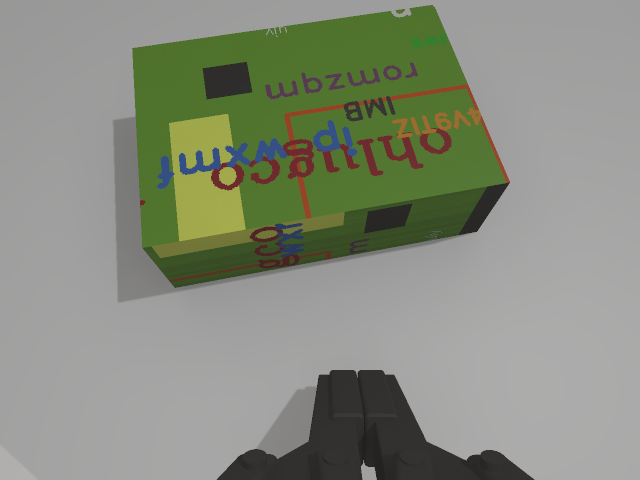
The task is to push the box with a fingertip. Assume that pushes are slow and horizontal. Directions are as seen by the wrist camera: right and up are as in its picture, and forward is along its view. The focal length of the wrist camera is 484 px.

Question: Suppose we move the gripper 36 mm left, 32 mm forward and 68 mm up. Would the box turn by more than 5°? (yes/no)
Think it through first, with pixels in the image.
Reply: The push goes from [356, 391] to [243, 163].
In the image, it goes mostly up.
The center of mass is at [308, 141]. Projected to the push's height, it's at [308, 152].
The push's line passes left of the center of mass.
Pushing up, left of the center of mass, turns it clockwise.
Answer: yes

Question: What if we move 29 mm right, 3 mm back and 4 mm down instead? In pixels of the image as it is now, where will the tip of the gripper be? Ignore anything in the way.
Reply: [466, 410]

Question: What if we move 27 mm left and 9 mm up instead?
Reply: [258, 360]

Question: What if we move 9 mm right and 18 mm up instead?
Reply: [388, 327]

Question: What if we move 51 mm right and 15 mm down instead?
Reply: [543, 446]
